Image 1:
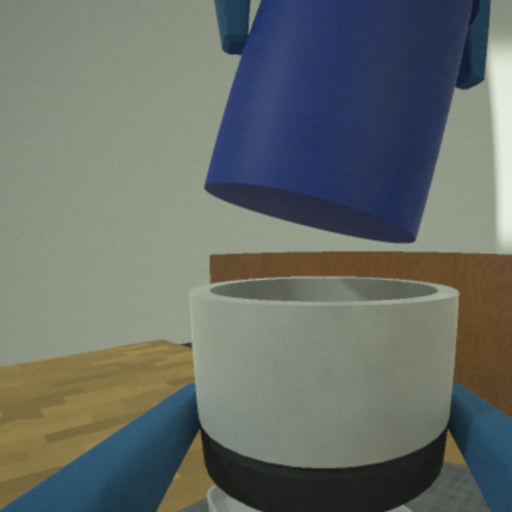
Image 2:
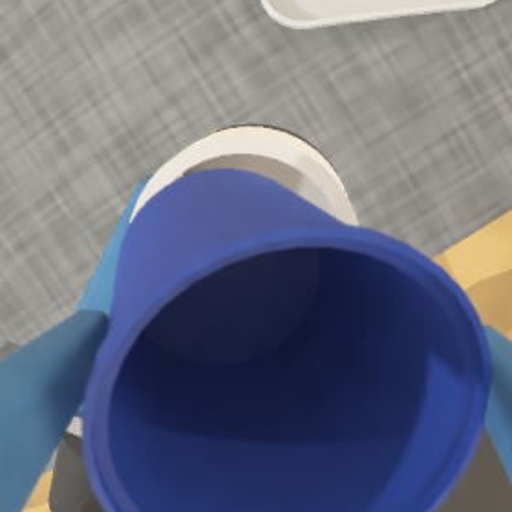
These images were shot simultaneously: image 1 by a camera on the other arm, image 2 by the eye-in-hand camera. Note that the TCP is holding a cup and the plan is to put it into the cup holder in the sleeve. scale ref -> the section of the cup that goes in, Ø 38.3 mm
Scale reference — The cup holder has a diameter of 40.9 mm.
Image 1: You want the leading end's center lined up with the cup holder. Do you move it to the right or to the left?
right
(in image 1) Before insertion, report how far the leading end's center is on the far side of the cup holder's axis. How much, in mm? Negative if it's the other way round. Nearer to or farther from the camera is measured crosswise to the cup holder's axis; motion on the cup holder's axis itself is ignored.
-0.6
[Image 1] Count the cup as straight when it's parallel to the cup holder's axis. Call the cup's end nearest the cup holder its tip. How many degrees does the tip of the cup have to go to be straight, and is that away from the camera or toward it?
4°, away from the camera
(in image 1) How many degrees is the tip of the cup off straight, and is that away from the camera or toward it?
4°, toward the camera
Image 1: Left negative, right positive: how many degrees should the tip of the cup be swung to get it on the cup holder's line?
14°
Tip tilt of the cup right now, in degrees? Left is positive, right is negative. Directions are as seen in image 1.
+14°
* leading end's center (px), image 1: (309, 215)
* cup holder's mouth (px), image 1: (324, 286)
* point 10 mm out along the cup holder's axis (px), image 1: (324, 230)
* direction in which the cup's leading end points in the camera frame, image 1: [-0.25, 0.96, 0.11]
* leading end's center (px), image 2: (222, 272)
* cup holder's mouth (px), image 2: (242, 254)
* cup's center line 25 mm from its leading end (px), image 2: (248, 327)
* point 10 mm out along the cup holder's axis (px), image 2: (238, 269)
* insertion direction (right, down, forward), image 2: [0.00, -0.22, 0.97]
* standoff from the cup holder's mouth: 12.8 mm
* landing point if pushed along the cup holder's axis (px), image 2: (229, 253)
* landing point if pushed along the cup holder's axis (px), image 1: (309, 286)
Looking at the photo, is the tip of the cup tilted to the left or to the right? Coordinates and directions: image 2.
To the left.
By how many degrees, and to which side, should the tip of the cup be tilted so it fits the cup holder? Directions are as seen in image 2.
14° to the right
